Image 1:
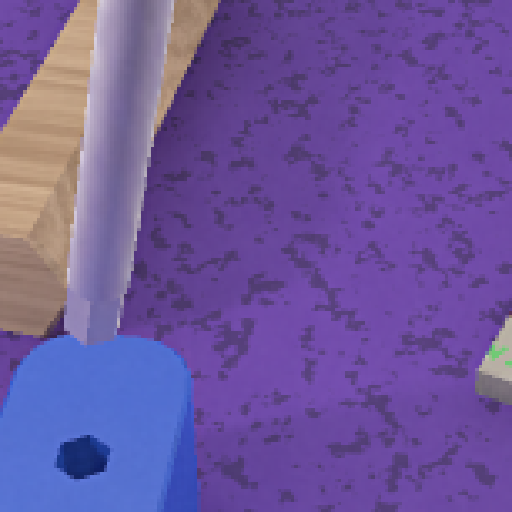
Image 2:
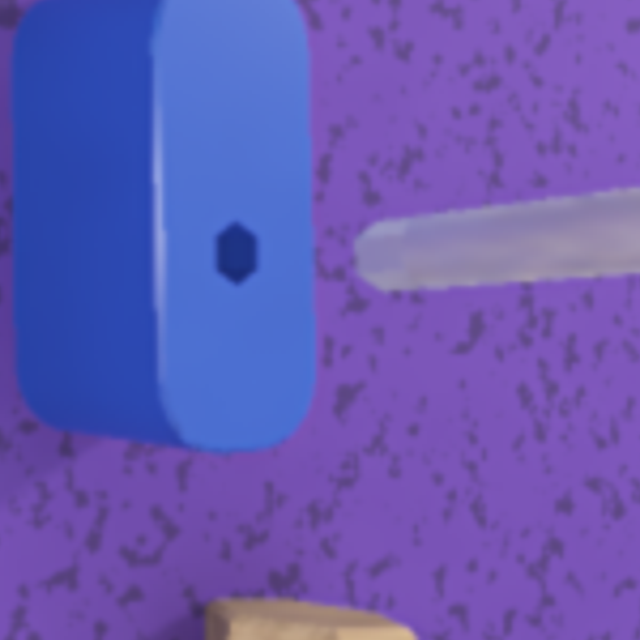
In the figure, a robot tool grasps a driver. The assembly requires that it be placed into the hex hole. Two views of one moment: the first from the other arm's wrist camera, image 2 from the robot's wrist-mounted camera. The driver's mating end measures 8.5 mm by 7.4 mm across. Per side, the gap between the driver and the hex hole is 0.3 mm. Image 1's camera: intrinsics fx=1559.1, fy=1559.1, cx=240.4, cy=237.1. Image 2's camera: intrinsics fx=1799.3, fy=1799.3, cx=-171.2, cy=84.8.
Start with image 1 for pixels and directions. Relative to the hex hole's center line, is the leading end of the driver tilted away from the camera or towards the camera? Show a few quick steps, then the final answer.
Leading end at [91, 324]
50 mm back along its center line: [129, 55]
If it were straight, that would be at [54, 24]
The difference has a component of 31.7 px towards the camera
At about 4.82 px/mm, that's 31.7 / 4.82 = 6.6 mm
Its back end leans asin(6.6 / 50) = 8° that way, so its leading end points away from the camera
Answer: away
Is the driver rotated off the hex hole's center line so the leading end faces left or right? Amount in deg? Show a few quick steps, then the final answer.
Leading end at [91, 324]
50 mm back along its center line: [129, 55]
If it were straight, that would be at [54, 24]
The difference has a component of 68.5 px right
At about 8.55 px/mm, that's 68.5 / 8.55 = 8.0 mm
Its back end leans asin(8.0 / 50) = 9° that way, so its leading end points left
Answer: 9 degrees left
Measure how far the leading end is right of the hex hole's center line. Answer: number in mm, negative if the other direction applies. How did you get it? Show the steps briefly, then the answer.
Leading end at [91, 324], hex hole at [82, 457]
Gap along the axis ≈ 28.7 mm
Pushed straight in, it lands at [108, 459]
Its miss has a component of 25.0 px right
Scale that way ≈ 6.63 px/mm
Offset = 25.0 / 6.63 = 3.8 mm
Answer: +3.8
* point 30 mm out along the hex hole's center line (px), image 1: [63, 316]
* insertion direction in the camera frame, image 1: [0.02, 0.75, 0.66]
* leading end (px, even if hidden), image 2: [378, 256]
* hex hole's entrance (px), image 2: [236, 253]
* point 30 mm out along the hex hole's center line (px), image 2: [409, 255]
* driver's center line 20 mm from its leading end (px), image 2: [488, 245]
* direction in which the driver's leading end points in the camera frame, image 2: [-0.33, 0.15, 0.93]
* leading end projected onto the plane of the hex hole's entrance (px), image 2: [214, 254]
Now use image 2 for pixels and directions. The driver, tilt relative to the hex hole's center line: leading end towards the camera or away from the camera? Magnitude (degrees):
11 degrees away
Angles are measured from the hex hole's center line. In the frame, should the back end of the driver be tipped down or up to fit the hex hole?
down
